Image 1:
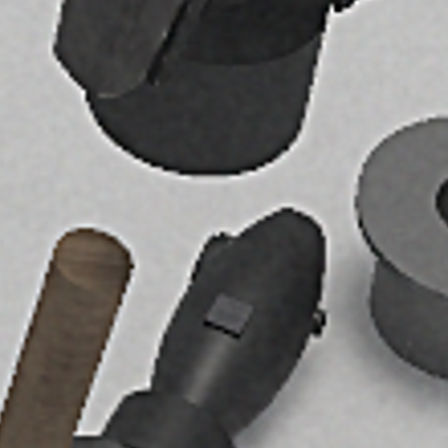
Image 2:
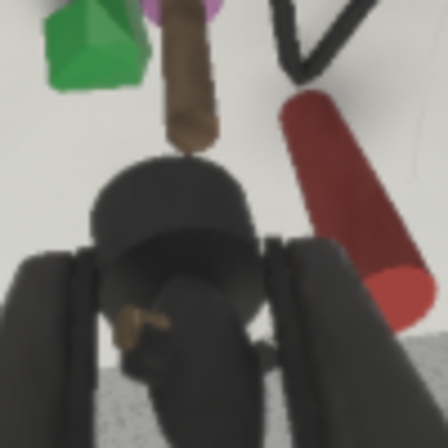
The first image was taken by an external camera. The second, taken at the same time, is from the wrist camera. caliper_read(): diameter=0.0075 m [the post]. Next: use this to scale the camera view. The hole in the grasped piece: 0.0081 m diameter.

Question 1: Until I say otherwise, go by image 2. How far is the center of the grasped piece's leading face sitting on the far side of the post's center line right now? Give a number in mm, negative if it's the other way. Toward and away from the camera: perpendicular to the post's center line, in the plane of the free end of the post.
-1.8
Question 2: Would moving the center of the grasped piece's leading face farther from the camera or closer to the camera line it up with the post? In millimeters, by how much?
farther, 1.8 mm
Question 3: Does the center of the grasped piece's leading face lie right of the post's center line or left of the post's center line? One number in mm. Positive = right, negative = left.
-3.8
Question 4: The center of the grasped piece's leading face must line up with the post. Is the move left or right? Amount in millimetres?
right, 3.8 mm
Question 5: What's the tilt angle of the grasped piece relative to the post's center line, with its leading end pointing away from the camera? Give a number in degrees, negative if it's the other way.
-3
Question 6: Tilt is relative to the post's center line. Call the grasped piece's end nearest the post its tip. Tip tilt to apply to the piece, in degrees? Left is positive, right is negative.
-6°
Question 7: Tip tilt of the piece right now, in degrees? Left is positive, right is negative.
+6°
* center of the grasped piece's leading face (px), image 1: (194, 96)
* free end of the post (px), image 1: (93, 259)
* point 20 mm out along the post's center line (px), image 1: (145, 108)
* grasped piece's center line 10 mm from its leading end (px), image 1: (210, 14)
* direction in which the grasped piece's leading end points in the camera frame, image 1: [-0.09, 0.76, 0.65]
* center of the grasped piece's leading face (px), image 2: (168, 216)
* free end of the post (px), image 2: (192, 131)
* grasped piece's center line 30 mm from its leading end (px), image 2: (209, 400)
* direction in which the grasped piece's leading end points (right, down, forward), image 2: [-0.20, -0.46, 0.87]
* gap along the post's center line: 21.5 mm
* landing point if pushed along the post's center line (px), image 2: (164, 122)
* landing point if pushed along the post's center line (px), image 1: (137, 258)
